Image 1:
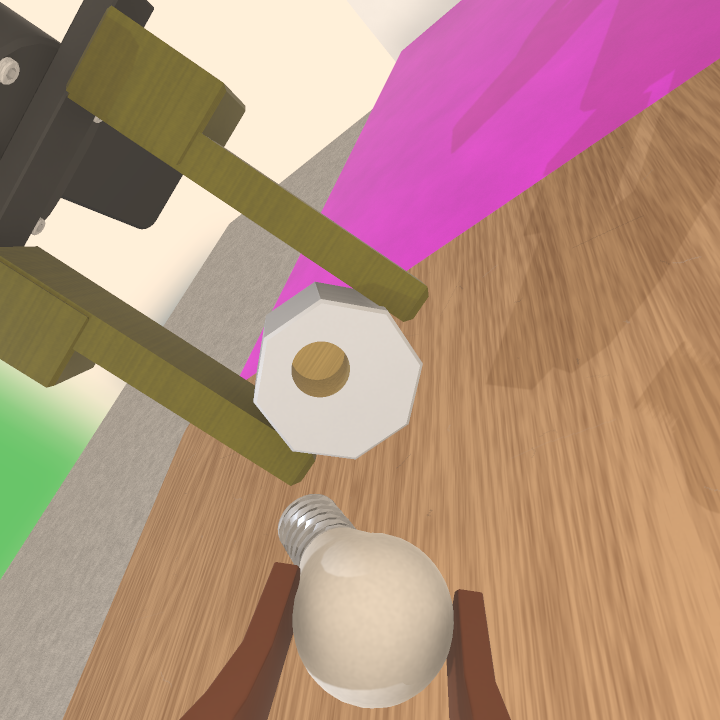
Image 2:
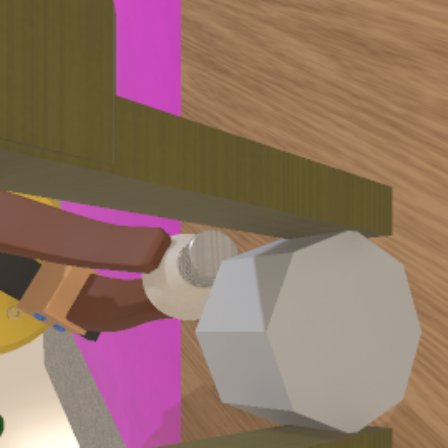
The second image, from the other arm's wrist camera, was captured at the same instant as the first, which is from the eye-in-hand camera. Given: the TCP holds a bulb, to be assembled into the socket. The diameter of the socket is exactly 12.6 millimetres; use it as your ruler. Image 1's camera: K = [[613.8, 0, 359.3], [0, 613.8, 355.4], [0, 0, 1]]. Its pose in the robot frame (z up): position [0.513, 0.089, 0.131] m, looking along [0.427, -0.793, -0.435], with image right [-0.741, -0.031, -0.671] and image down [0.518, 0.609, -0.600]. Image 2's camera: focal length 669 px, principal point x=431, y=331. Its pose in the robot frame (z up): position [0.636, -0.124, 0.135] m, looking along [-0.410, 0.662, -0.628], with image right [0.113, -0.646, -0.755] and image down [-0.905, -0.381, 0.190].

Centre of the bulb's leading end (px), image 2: x=214, y=253
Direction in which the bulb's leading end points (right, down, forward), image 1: [-0.43, -0.29, 0.85]
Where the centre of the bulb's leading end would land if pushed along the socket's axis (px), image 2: x=286, y=243

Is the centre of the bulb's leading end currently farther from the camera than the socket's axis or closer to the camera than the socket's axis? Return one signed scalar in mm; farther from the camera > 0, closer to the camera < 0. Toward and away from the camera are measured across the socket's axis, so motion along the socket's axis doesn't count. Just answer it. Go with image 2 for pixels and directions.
9

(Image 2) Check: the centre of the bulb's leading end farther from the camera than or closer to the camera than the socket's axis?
Farther
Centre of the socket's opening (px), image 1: x=320, y=369
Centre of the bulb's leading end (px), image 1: x=307, y=521
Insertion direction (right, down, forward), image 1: [-0.13, -0.28, 0.95]
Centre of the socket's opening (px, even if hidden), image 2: x=256, y=334
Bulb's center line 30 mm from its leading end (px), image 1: x=385, y=634
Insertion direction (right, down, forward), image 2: [0.76, 0.00, -0.65]
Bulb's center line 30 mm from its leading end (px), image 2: x=185, y=280
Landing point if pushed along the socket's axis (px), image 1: x=302, y=455
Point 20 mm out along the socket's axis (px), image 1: x=327, y=402

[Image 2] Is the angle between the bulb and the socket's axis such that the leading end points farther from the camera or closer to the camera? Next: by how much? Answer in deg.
Closer, 16 degrees

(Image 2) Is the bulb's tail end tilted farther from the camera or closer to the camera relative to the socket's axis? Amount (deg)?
Farther, 16 degrees

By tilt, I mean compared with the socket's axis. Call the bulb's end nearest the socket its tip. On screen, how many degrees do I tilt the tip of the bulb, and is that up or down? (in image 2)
10°, down

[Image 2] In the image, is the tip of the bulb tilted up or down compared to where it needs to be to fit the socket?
up
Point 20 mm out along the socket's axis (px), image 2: x=203, y=334

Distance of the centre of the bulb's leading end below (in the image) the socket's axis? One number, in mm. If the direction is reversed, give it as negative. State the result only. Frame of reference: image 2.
-18

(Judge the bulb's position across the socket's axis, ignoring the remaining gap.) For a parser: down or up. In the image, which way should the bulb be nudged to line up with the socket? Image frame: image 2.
down

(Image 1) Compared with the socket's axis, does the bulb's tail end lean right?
Yes

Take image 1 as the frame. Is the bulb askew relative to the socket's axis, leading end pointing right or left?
Left
